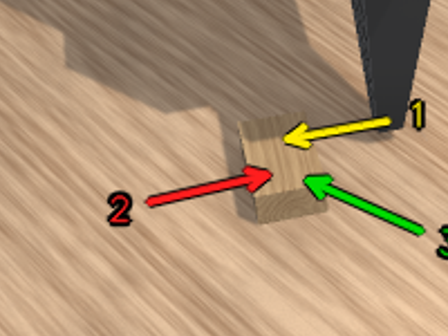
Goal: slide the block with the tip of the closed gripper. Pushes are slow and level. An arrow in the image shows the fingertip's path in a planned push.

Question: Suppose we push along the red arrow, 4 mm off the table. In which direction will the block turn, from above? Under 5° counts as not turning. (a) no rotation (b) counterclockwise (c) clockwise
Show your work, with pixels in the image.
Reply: The push goes from (149, 202) to (266, 175).
In the image, it goes mostly right.
The center of mass is at (282, 166). Projected to the push's height, it's at (282, 172).
The push's line passes through the center of mass.
Pushing right, through the center of mass, slides it with almost no turn.
Answer: a
